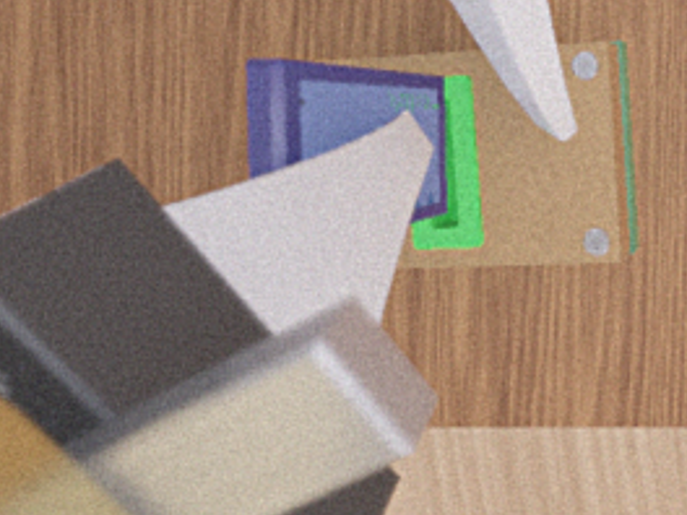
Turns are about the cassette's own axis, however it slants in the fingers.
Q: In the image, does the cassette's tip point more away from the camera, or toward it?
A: Away

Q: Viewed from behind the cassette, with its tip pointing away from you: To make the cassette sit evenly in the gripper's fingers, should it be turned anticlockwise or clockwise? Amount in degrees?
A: Anticlockwise, 27 degrees

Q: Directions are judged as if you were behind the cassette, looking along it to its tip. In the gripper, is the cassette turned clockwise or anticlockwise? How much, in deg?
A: Clockwise, 27 degrees

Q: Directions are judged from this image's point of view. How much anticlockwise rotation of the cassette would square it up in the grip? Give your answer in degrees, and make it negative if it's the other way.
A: 27

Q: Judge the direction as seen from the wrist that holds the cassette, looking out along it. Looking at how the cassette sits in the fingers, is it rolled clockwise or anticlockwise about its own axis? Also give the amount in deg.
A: Clockwise, 27 degrees
